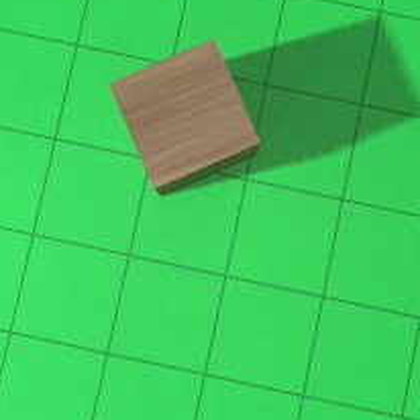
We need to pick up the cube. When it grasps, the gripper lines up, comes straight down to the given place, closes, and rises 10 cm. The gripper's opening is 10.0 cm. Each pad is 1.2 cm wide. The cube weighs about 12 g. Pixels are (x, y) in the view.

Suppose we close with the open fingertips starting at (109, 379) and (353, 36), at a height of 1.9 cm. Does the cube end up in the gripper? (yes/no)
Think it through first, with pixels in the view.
Way in: clear.
The fingers overlap it by 0.8 cm from their tips.
They only catch its edge, so the first finger pushes it aside.
Answer: no
